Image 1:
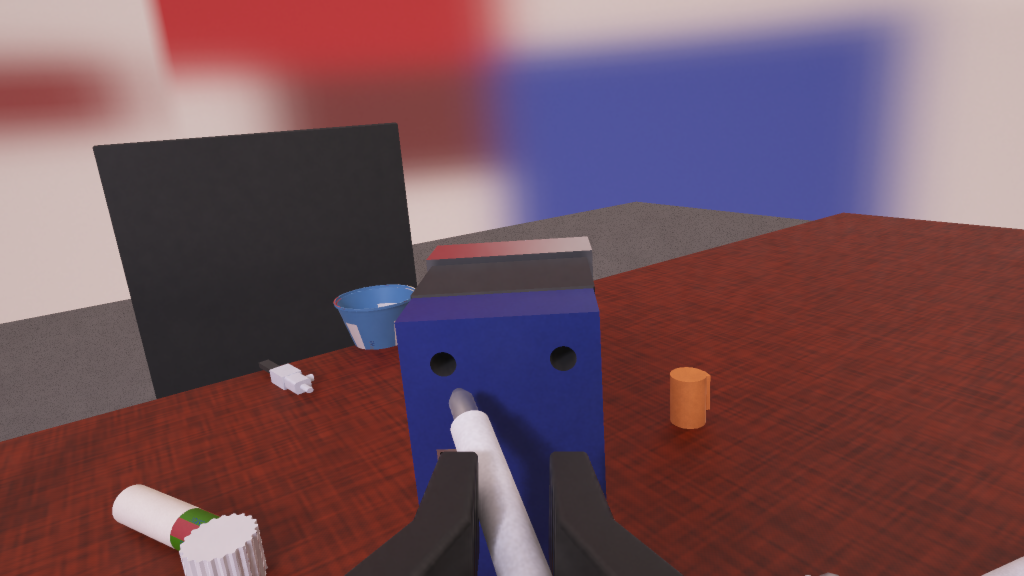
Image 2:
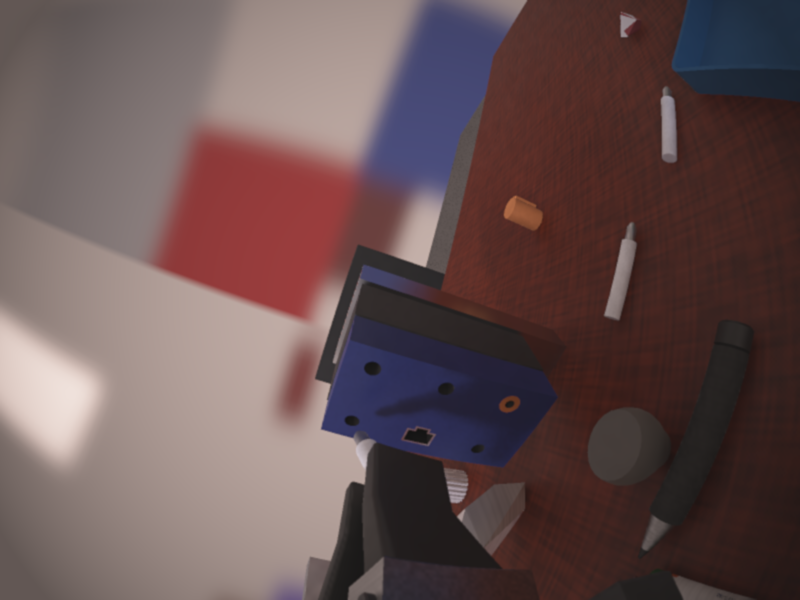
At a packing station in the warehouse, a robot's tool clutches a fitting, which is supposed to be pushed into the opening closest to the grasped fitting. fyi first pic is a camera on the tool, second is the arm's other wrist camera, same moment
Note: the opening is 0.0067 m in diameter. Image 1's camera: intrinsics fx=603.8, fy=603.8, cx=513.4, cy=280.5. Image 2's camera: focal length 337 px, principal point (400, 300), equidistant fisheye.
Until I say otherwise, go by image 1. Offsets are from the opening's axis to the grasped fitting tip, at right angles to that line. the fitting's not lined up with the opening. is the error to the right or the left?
to the right
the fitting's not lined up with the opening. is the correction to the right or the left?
to the left
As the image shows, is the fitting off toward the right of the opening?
Yes
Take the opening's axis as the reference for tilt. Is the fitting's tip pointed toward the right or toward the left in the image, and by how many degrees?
Toward the left, 24°
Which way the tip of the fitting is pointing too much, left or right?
It points too much to the left.
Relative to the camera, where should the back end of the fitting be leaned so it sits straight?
Toward the camera
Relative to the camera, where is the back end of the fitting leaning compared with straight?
Away from the camera
